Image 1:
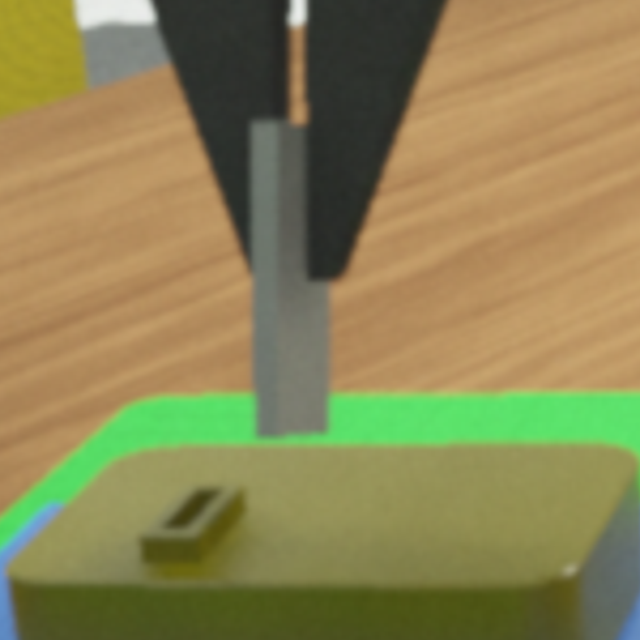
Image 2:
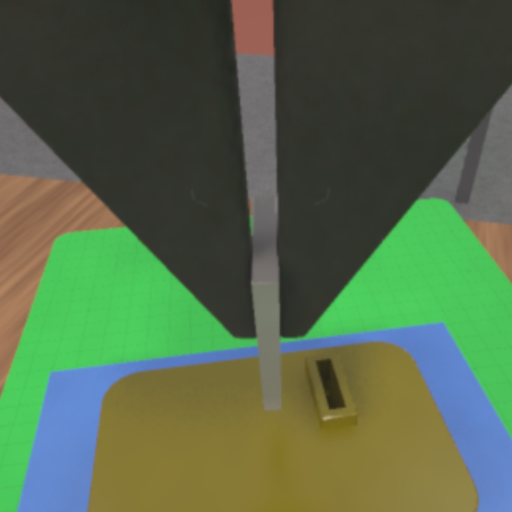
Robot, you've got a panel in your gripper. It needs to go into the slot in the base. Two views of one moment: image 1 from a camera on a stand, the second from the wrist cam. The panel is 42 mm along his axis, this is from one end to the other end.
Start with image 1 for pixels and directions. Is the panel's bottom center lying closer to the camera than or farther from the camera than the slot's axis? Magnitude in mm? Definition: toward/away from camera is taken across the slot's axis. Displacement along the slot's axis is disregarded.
Closer, 1.0 mm
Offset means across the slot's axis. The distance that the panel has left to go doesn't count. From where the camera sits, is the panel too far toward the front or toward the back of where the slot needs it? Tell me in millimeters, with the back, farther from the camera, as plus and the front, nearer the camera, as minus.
-1.0 mm
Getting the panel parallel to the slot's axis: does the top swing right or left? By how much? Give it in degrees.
Left, 6°
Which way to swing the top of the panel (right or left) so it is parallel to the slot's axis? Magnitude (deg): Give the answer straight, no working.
Left, 6°
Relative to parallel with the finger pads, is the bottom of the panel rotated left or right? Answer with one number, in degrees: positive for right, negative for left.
0
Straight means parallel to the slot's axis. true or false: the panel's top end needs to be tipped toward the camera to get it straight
true
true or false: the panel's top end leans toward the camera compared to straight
false
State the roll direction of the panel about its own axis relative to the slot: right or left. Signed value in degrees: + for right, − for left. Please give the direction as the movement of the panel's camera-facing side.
-8
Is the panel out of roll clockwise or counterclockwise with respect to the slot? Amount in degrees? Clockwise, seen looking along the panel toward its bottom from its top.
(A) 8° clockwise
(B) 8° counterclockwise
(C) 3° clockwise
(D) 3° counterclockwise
A
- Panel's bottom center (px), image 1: (291, 436)
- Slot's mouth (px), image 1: (192, 508)
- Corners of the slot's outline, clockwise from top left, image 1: (197, 488), (224, 488), (186, 529), (158, 529)
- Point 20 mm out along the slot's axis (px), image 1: (176, 372)
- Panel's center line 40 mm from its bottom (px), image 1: (291, 143)
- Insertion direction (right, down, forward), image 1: [0.11, 0.88, 0.46]
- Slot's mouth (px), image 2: (330, 382)
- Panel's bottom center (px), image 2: (272, 376)
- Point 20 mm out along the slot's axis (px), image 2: (333, 319)
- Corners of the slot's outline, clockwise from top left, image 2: (315, 360), (330, 358), (346, 407), (329, 409)
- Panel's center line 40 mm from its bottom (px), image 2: (265, 249)
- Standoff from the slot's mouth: 9.2 mm
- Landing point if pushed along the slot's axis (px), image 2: (274, 403)
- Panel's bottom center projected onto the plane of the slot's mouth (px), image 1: (298, 498)
